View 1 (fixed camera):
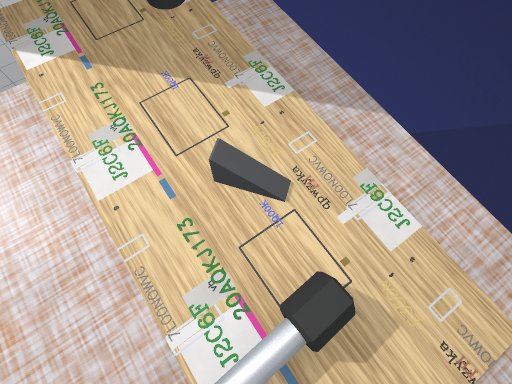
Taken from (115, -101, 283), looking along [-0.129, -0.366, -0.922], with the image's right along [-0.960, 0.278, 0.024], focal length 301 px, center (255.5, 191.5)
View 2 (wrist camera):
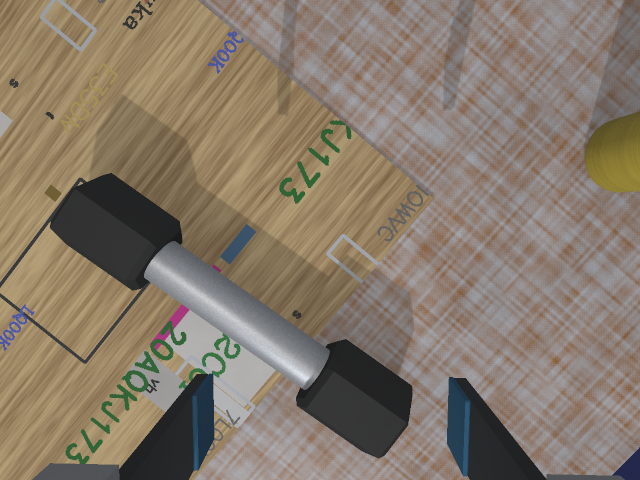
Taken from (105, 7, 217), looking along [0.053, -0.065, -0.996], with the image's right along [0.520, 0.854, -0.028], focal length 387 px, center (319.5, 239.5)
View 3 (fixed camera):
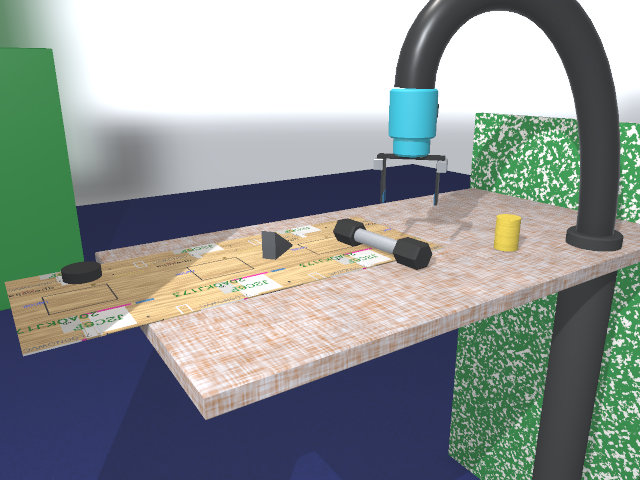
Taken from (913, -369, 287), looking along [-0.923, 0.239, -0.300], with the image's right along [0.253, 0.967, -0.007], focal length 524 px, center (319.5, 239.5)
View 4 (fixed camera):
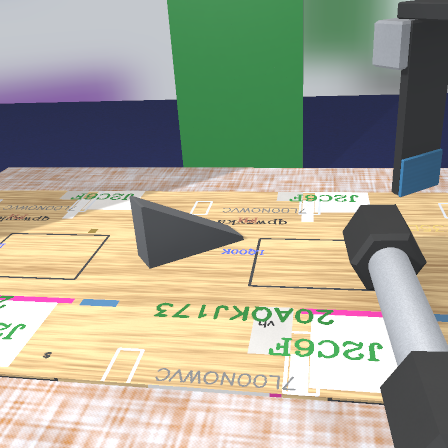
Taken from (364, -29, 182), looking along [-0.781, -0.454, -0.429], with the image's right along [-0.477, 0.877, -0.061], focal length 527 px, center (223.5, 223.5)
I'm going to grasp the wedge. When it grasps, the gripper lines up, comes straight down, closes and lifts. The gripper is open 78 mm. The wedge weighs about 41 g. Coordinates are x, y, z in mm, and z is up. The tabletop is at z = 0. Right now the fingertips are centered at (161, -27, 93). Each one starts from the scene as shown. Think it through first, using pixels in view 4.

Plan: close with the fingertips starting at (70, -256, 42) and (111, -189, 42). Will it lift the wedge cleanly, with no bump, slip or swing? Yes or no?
Open fingertips: (157, 187) and (206, 223)
Their height above the table: 42 mm
Way in: clear.
Between the pads: nothing. They close 3 mm short of it.
Answer: No

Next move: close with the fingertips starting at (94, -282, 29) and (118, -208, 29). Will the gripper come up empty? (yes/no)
Open fingertips: (110, 210) and (177, 240)
Their height above the table: 29 mm
Way in: clear.
The fingers overlap it by 17 mm from their tips.
Width at the pads: 26 mm
Once gripped, the pads press on it about 5° from head-on.
Weight: about 41 g
Center of mass: (175, 232), 22 mm horizontally from the middle of where it's gripped
The pads can hold that.
Answer: no
